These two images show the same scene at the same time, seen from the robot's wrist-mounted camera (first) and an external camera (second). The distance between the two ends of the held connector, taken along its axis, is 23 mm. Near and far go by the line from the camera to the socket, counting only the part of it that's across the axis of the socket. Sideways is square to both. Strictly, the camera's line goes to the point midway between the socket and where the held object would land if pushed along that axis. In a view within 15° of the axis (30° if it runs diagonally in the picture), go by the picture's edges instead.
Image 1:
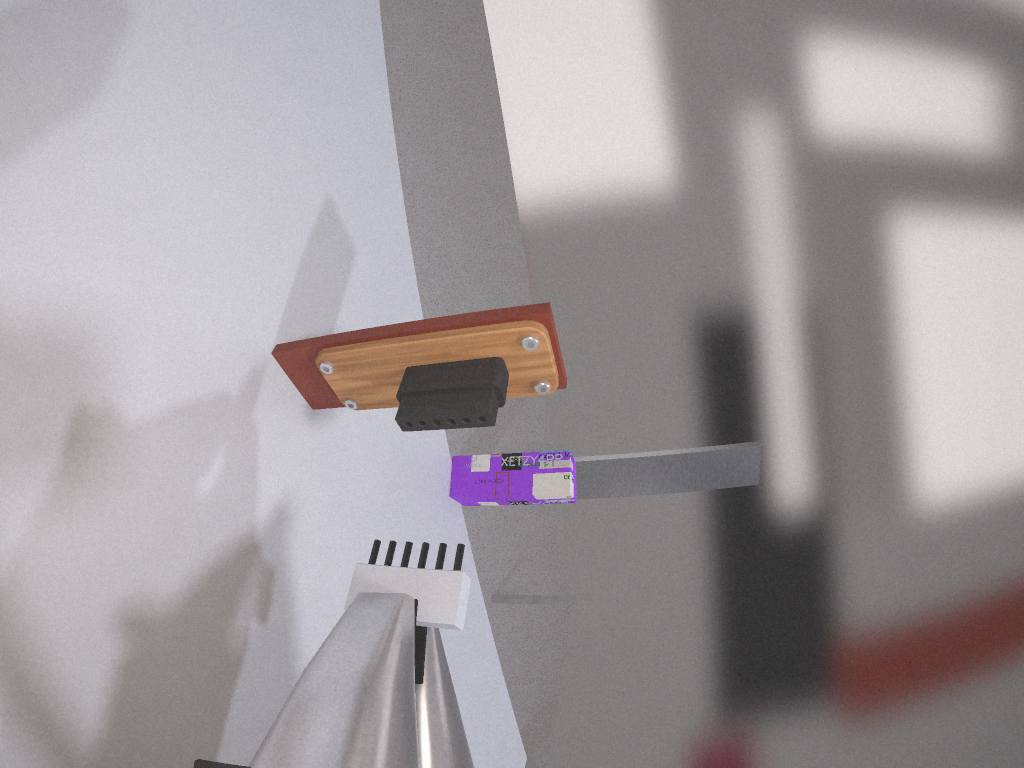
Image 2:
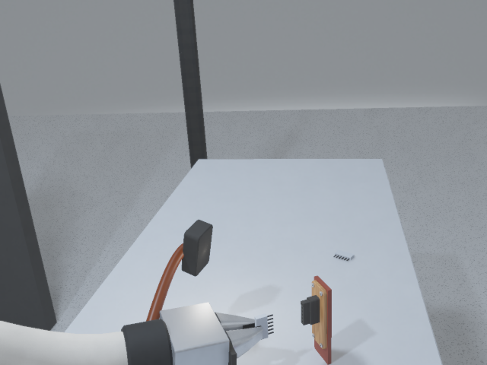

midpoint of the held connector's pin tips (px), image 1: (417, 543)
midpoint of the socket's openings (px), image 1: (443, 422)
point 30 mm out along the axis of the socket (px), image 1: (423, 505)
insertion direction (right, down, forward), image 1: [0.10, -0.73, 0.68]
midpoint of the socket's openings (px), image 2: (302, 313)
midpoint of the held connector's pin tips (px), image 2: (273, 323)
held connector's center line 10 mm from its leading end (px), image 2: (265, 325)
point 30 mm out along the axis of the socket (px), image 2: (280, 319)
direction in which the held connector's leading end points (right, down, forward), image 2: [0.93, -0.18, 0.30]
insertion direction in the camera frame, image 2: [0.93, -0.18, 0.30]
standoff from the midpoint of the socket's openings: 0.0405 m
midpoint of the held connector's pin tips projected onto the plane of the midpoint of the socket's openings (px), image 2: (303, 314)
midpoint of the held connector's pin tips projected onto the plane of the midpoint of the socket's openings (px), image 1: (444, 427)
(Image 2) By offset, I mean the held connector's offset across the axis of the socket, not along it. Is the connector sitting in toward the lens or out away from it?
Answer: in
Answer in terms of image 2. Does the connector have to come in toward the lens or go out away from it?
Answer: out
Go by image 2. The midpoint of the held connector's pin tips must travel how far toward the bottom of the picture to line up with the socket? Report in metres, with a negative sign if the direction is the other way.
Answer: -0.0020
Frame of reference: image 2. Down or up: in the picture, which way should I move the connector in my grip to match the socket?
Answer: up
